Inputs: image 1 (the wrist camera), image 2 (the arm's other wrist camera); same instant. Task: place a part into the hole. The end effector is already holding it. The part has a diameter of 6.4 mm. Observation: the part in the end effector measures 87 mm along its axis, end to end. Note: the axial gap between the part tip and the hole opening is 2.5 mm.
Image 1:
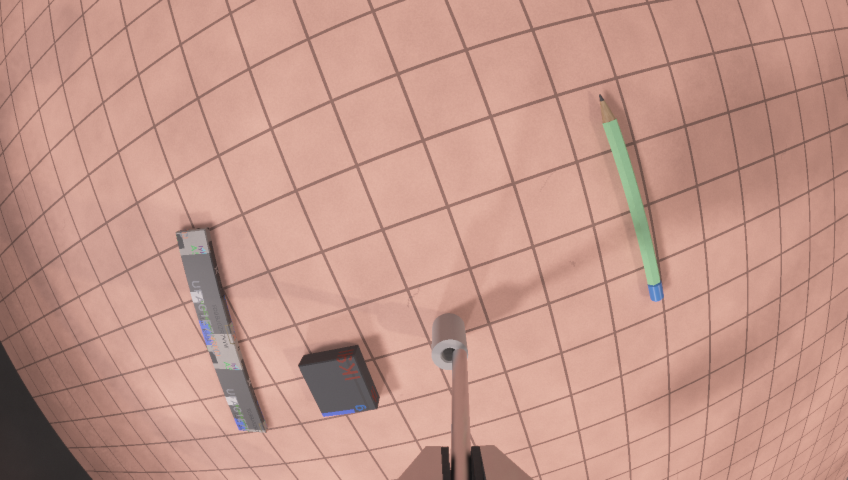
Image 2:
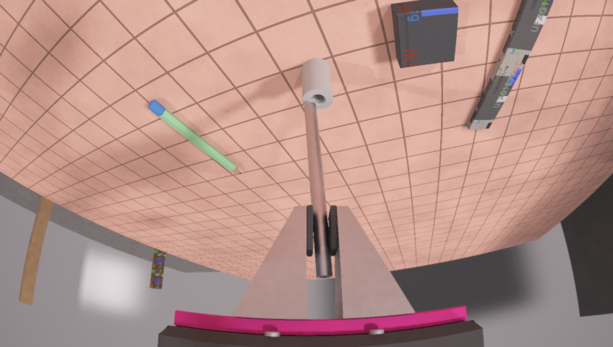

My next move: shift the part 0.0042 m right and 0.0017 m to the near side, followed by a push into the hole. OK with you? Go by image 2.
No. Swing the part's back end 2° left, pivoting on its tip. Then make that move, and slide it straight in.
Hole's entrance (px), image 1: (449, 355)
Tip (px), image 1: (459, 354)
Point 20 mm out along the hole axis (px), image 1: (451, 381)
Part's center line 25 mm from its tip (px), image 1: (460, 389)
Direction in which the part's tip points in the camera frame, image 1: [0.07, -0.28, 0.96]
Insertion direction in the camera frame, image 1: [0.03, -0.28, 0.96]
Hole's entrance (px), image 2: (317, 100)
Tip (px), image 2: (310, 106)
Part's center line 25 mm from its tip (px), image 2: (313, 144)
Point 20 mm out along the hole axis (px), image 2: (319, 129)
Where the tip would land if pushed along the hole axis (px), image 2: (310, 102)
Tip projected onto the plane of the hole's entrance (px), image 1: (459, 351)
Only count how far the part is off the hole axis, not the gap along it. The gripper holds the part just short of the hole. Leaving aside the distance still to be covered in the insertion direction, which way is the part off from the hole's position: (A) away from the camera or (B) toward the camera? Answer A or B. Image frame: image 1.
B
